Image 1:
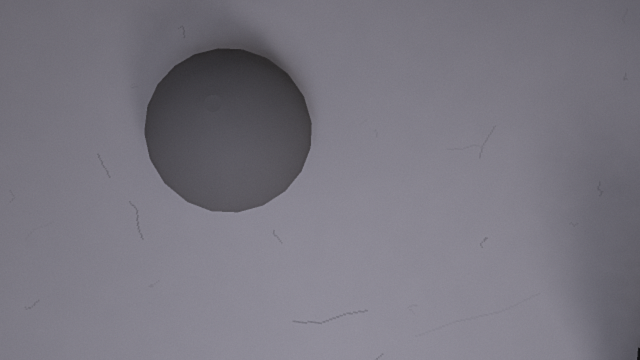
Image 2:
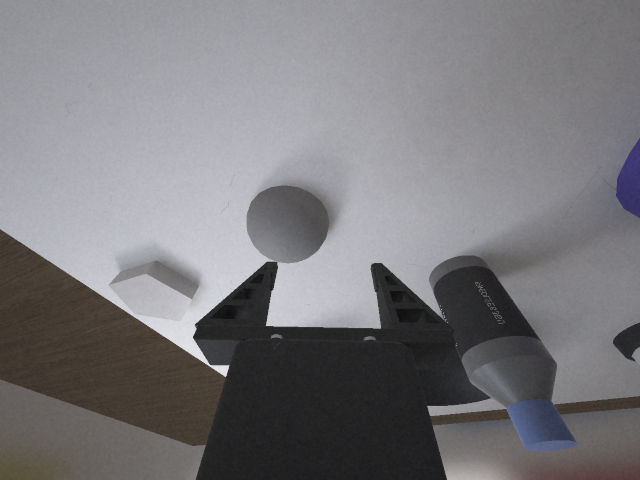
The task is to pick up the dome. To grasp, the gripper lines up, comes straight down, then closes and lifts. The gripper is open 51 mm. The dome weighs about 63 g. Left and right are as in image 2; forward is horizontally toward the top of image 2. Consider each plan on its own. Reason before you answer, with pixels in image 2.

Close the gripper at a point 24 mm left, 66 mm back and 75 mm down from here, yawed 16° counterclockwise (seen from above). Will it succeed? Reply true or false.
Open fingertips: (274, 262) and (325, 252)
Their height above the table: 13 mm
Way in: clear.
The fingers overlap it by 7 mm from their tips.
They only catch its edge, so the first finger pushes it aside.
Answer: false

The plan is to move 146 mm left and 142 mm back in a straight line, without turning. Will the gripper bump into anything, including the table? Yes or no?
Path of the gripper's tip: (324, 265) to (164, 371)
Height above the table: 88 mm to 88 mm
Nothing is in the way.
Answer: No

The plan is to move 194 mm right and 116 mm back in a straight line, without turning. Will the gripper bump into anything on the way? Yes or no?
Path of the gripper's tip: (324, 265) to (555, 367)
Height above the table: 88 mm to 88 mm
After 132 mm, a finger hits the bottle at (533, 355).
Answer: Yes

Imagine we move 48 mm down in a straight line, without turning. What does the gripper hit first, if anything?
Path of the gripper's tip: (324, 265) to (324, 216)
Height above the table: 88 mm to 41 mm
Nothing is in the way.
Answer: Nothing

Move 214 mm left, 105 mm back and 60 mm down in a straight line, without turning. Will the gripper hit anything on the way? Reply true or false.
Path of the gripper's tip: (324, 265) to (113, 292)
Height above the table: 88 mm to 28 mm
Nothing is in the way.
Answer: false
